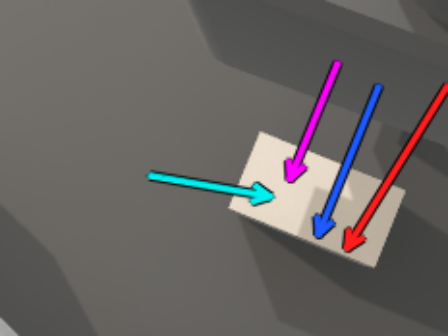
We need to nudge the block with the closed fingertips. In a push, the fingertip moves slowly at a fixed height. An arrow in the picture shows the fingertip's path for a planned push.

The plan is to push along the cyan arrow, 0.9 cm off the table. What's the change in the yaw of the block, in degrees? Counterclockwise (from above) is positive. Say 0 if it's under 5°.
0
